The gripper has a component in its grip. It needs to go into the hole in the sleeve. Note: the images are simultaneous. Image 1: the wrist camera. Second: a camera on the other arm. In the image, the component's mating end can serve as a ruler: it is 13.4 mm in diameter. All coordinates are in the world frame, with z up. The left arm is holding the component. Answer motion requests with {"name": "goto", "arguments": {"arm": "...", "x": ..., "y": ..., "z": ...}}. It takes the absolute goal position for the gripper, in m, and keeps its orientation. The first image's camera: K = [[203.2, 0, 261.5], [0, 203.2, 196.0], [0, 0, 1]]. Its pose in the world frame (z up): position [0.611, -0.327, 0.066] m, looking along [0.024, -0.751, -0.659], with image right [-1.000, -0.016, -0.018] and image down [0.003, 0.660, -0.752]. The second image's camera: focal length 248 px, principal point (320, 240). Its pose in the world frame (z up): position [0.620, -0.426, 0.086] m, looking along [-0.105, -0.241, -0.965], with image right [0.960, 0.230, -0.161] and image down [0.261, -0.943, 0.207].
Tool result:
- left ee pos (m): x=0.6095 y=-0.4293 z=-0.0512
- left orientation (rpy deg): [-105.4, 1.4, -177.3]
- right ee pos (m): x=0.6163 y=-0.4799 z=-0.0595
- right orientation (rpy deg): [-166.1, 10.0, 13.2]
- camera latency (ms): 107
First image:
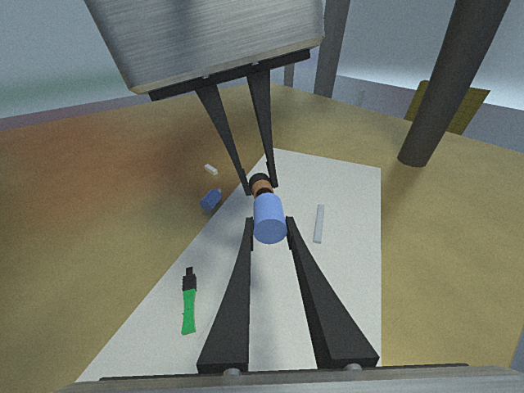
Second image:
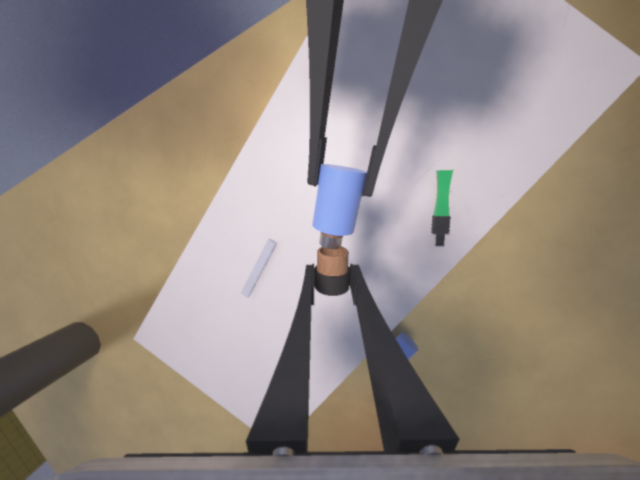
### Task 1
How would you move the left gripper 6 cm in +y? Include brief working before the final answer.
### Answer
Now at x=0.6095 y=-0.4293 z=-0.0512
Move by x=0.0000 y=0.0600 z=0.0000
x: 0.6095 + 0.0000 = 0.6095
y: -0.4293 + 0.0600 = -0.3693
z: -0.0512 + 0.0000 = -0.0512
Answer: {"name": "goto", "arguments": {"arm": "left", "x": 0.6095, "y": -0.3693, "z": -0.0512}}

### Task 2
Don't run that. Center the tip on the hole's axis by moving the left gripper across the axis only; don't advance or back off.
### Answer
{"name": "goto", "arguments": {"arm": "left", "x": 0.6116, "y": -0.4291, "z": -0.0496}}
